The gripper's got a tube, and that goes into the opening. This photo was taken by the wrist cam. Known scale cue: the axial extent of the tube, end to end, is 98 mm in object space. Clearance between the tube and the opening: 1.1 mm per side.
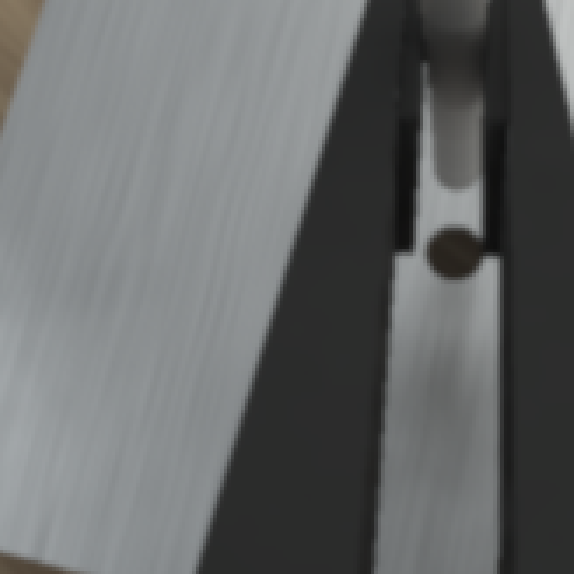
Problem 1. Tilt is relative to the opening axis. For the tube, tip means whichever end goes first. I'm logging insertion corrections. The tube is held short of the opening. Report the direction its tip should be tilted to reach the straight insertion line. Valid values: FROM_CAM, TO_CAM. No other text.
TO_CAM
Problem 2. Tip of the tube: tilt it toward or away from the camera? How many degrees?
Toward, 5°
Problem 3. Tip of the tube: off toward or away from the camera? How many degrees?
Away, 5°
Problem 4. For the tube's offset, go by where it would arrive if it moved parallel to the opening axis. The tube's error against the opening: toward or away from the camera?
Away
